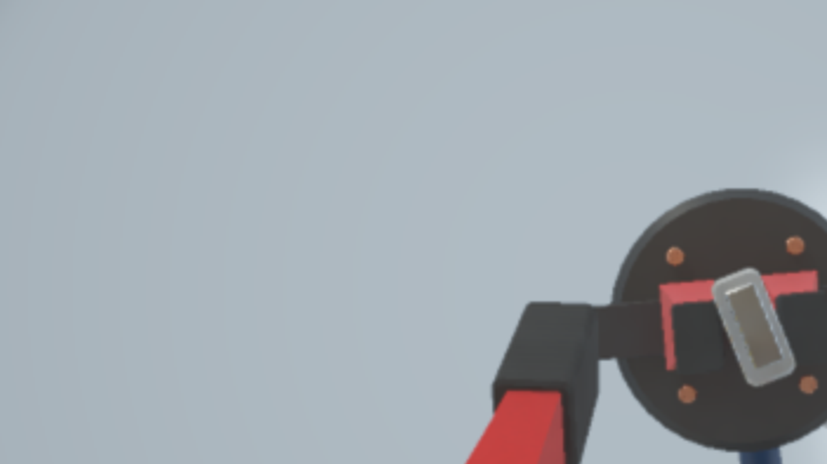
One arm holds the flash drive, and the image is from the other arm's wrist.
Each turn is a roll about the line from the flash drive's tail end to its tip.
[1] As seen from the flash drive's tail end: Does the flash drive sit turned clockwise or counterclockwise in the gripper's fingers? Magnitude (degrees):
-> Clockwise, 17 degrees

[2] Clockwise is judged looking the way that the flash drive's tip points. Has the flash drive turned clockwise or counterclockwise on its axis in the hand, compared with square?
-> Clockwise

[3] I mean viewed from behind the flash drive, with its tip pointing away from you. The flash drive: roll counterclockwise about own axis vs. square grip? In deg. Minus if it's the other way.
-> -17

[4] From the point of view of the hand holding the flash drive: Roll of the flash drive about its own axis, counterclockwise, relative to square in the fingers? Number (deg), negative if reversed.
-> -17
